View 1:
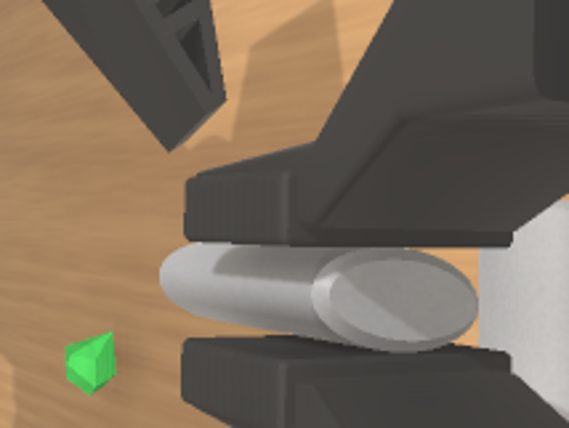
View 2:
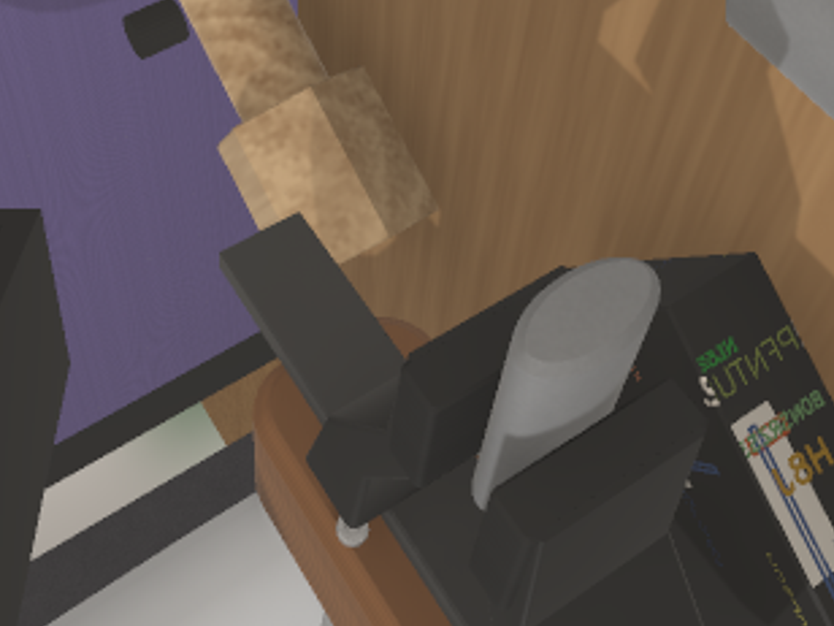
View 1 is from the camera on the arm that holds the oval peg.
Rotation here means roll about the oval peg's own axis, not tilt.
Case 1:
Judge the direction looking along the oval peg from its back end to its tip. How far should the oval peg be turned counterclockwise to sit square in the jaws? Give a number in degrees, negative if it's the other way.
5.5
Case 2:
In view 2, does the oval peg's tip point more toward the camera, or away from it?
toward
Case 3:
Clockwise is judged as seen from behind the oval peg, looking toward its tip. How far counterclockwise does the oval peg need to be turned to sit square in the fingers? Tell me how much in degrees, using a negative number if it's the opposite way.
5.5
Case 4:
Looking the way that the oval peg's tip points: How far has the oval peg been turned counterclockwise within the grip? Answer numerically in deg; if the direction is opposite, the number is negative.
-5.5
